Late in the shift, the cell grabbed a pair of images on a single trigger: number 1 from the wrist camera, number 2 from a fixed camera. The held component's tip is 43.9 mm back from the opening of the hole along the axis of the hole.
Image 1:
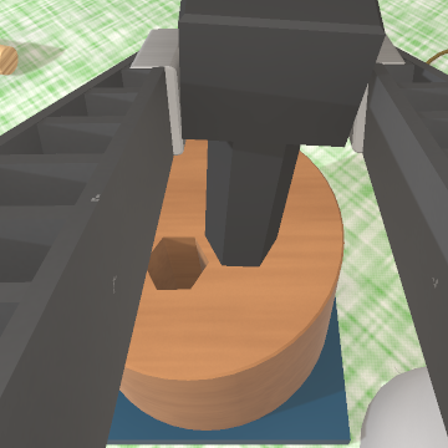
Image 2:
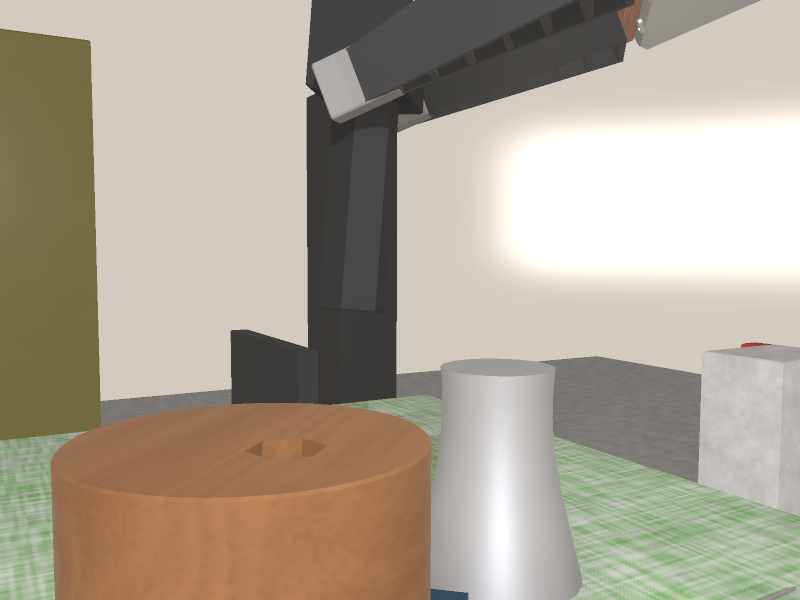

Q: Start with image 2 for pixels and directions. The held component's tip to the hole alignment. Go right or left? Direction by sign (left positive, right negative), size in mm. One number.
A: 22.5
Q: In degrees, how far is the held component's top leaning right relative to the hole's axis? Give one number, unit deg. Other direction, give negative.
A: 4
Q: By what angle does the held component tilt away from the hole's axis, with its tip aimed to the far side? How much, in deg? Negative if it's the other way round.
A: -5
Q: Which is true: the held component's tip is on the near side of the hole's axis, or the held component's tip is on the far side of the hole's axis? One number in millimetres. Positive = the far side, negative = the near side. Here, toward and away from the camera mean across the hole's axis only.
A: 22.4
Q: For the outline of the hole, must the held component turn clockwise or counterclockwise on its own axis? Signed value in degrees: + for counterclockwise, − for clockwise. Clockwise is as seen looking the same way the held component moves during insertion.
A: 0
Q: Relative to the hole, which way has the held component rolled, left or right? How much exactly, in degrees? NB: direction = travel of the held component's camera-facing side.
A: 0°
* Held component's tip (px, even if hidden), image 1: [240, 237]
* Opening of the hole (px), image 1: [176, 262]
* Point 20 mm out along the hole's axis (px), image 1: [169, 238]
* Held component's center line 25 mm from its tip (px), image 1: [246, 199]
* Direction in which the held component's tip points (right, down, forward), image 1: [-0.08, 0.62, 0.78]
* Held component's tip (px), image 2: [351, 310]
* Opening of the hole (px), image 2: [286, 448]
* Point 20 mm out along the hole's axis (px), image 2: [286, 388]
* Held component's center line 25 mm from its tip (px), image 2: [356, 241]
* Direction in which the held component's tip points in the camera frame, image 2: [-0.07, 1.00, -0.02]
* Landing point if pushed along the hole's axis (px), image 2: [351, 430]
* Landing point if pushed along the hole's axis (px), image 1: [245, 292]
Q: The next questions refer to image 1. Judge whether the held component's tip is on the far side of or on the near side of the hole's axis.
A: Near side
